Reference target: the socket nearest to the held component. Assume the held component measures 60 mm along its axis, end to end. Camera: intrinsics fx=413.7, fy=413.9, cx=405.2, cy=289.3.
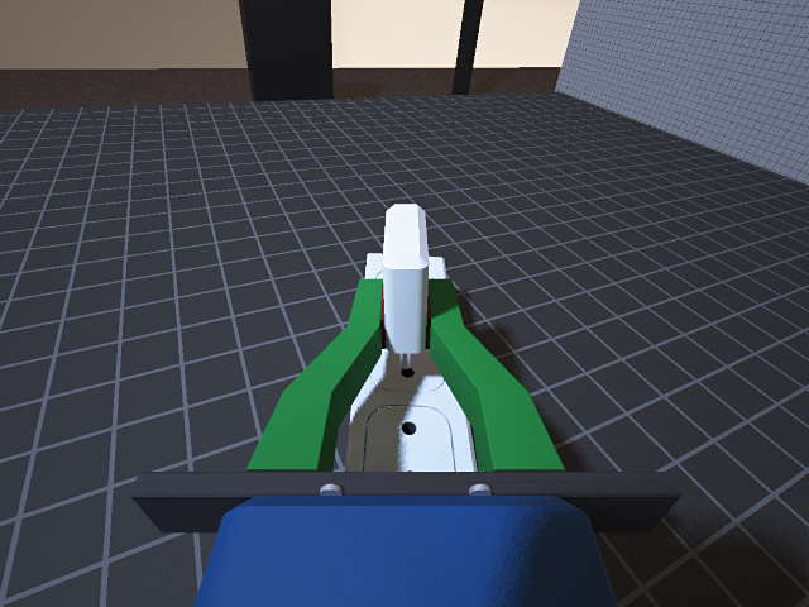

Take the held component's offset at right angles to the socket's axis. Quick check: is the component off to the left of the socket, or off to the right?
It's off to the left.
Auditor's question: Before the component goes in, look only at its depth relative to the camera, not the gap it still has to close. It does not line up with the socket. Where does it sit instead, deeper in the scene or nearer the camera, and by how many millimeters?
Deeper in the scene, 1 mm
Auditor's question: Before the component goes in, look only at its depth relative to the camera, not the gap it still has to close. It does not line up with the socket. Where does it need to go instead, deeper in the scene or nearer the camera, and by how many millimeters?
Nearer the camera, 1 mm
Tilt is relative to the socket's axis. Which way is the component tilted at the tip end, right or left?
Right
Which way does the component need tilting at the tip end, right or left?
Left
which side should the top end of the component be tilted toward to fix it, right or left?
right
